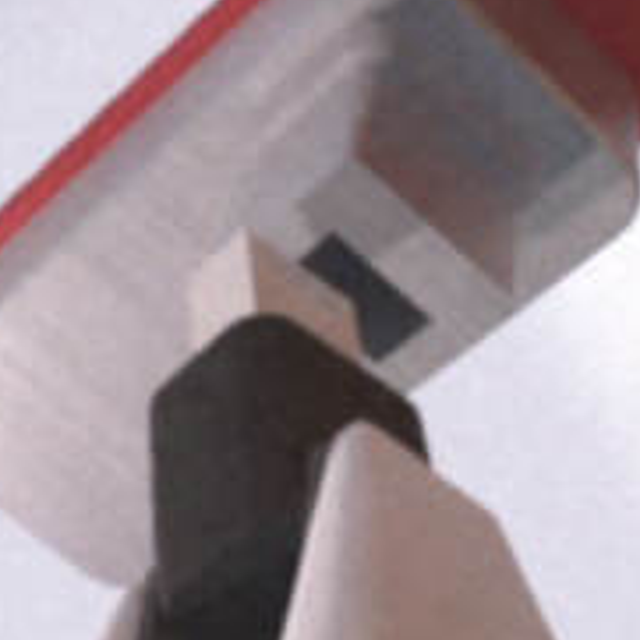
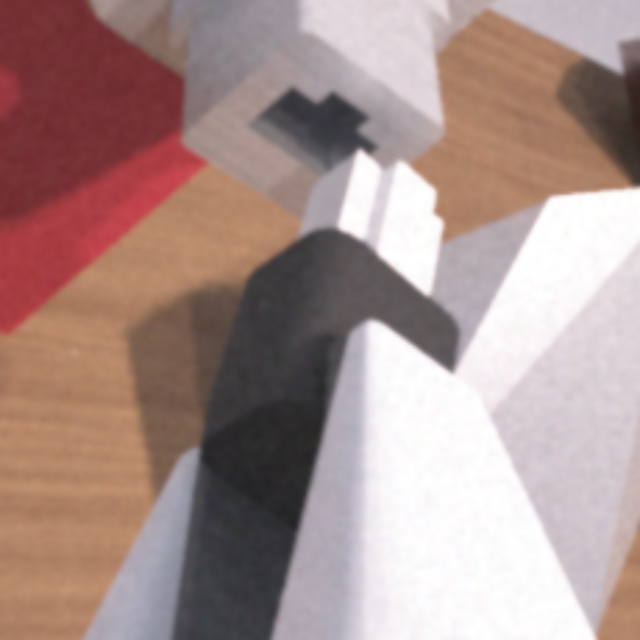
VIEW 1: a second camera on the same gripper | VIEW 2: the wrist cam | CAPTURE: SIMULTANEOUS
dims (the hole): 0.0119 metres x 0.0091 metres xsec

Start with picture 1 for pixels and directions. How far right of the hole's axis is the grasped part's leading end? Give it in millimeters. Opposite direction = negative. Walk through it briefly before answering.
Tip at [270, 289], hole at [355, 299]
Gap along the axis ≈ 5.4 mm
Pushed straight in, it lands at [279, 253]
Its miss has a component of 83.7 px left
Scale that way ≈ 12.18 px/mm
Offset = 83.7 / 12.18 = 6.9 mm
Final answer: -6.9

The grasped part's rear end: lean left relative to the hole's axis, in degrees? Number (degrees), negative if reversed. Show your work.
Tip at [270, 289]
20 mm back along its center line: [292, 459]
If it were straight, that would be at [233, 446]
The difference has a component of 60.5 px right
At about 14.15 px/mm, that's 60.5 / 14.15 = 4.3 mm
Its rear end leans asin(4.3 / 20) = 12° that way, so its tip points left
Final answer: -12

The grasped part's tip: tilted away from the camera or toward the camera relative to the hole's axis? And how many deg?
toward, 2°

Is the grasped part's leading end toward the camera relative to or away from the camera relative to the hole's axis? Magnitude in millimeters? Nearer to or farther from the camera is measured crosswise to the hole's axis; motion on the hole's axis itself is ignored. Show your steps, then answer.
Picture 1: tip at [270, 289], hole at [355, 299]
Picture 2: tip at [378, 201], hole at [313, 136]
Let g be the gap along the axis, d the offset away from picture 1's camera, and s the offset to the right in picture 1
s ≈ -6.9 mm
In picture 1 it looks 0.4 mm out along the axis: 0.56 g + 0.83 d + 0.03 s = 0.4
In picture 2 it looks 6.6 mm out along the axis: 0.66 g - 0.74 d - 0.13 s = 6.6
Solving: g = 5.4 mm, d = -2.9 mm
Final answer: toward, 2.9 mm
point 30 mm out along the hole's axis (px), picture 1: [314, 539]
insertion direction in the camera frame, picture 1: [0.11, -0.59, 0.80]
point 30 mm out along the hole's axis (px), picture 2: [321, 369]
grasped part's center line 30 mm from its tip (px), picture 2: [324, 428]
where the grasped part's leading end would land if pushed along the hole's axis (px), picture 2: [375, 164]
